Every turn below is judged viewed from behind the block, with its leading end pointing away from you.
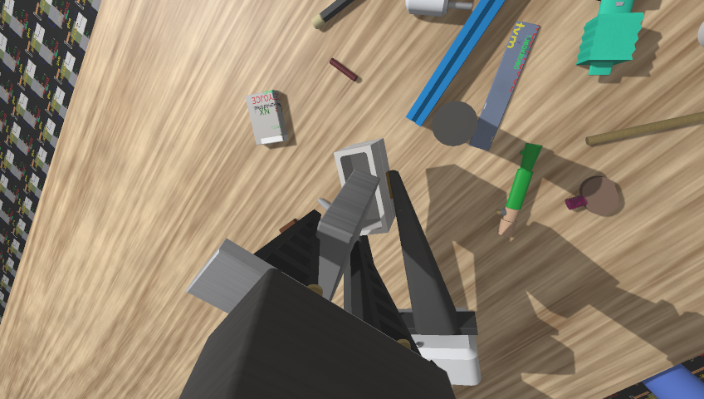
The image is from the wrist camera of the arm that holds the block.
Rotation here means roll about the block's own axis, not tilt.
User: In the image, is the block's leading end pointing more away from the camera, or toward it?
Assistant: Away

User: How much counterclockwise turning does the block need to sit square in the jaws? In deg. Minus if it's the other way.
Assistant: -26

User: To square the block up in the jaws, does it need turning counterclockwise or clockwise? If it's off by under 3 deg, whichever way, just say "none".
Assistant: Clockwise
